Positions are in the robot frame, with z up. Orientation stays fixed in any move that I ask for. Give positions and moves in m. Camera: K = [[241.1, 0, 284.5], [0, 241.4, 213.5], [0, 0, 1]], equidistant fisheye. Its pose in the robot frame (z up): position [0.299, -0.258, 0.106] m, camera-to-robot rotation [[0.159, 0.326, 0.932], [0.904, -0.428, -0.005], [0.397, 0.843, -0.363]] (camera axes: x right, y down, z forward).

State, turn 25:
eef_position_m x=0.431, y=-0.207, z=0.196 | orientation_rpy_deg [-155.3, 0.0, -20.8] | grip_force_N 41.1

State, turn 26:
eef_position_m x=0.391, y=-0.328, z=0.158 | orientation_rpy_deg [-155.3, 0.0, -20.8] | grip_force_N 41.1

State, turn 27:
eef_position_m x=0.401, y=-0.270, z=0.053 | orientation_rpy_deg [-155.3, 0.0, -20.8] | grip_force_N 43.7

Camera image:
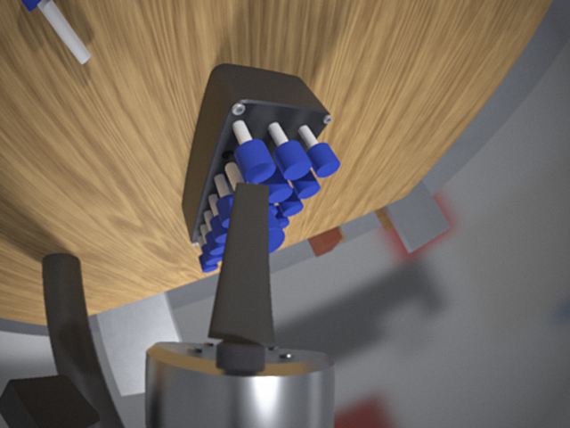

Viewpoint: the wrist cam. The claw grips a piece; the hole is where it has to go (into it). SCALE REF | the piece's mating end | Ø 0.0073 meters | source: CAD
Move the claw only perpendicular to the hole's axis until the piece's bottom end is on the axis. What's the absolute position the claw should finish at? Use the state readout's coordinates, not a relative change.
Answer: x=0.404, y=-0.269, z=0.053
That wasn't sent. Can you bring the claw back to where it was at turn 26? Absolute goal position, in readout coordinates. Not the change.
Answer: x=0.391, y=-0.328, z=0.158
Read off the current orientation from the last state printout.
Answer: [-155.3, 0.0, -20.8]
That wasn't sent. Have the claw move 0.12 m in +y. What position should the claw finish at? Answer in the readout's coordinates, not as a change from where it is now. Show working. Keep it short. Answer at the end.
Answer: Now at x=0.401, y=-0.270, z=0.053
Move by x=0.000, y=0.120, z=0.000
x: 0.401 + 0.000 = 0.401
y: -0.270 + 0.120 = -0.150
z: 0.053 + 0.000 = 0.053
Answer: x=0.401, y=-0.150, z=0.053
